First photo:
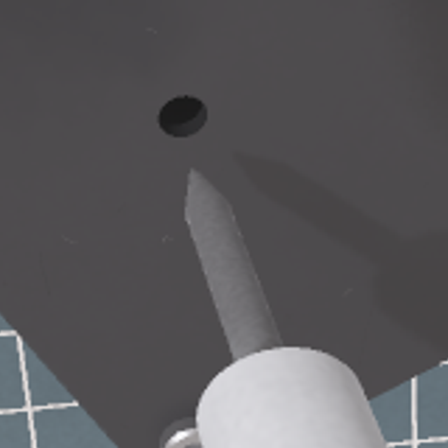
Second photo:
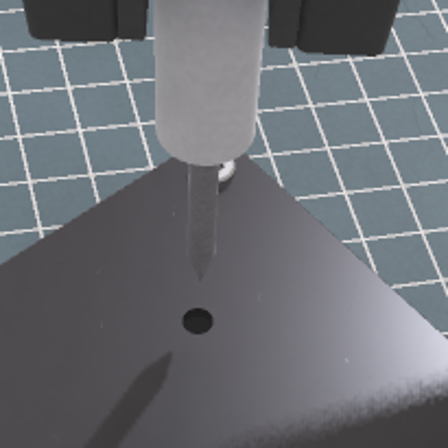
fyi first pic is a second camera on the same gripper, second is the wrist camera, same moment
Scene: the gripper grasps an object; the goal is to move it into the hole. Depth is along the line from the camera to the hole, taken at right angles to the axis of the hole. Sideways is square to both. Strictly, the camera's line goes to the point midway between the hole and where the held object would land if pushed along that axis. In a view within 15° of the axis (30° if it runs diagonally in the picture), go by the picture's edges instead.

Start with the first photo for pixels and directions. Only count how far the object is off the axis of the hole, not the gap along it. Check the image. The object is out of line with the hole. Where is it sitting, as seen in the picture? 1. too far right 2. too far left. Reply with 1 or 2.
2
